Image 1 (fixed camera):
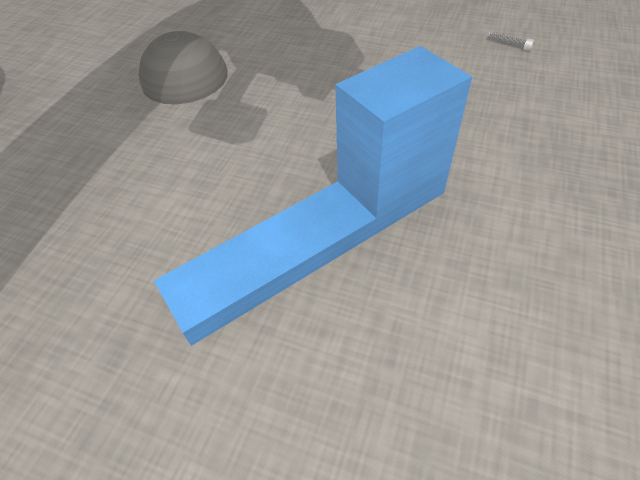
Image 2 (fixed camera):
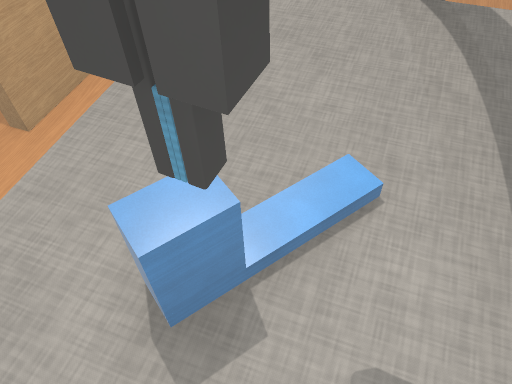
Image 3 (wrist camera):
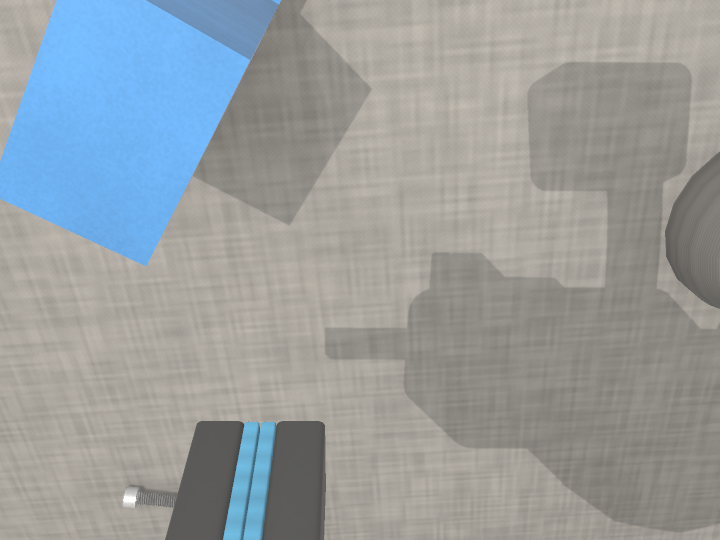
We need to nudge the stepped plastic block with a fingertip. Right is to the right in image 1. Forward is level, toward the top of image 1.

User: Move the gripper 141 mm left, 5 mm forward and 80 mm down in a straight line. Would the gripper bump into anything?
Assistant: No
